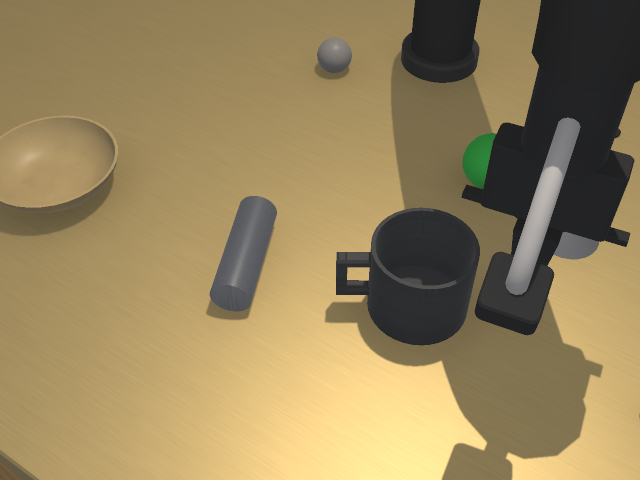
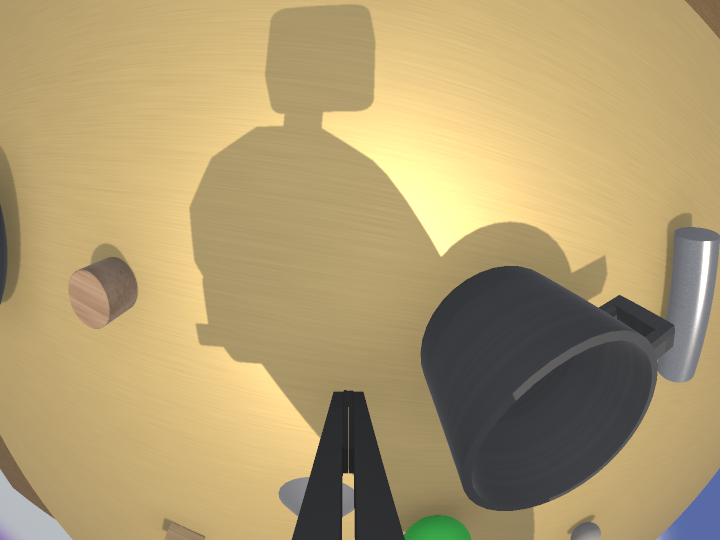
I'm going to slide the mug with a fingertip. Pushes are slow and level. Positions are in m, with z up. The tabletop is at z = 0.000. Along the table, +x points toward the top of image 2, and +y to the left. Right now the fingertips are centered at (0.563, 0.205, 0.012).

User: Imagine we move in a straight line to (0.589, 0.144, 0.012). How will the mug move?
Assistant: It slides, and turns clockwise by about 15° (seen from above).

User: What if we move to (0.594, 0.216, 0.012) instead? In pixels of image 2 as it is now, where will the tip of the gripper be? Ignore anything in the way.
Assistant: (322, 350)

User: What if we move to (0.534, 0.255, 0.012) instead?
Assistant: (259, 438)
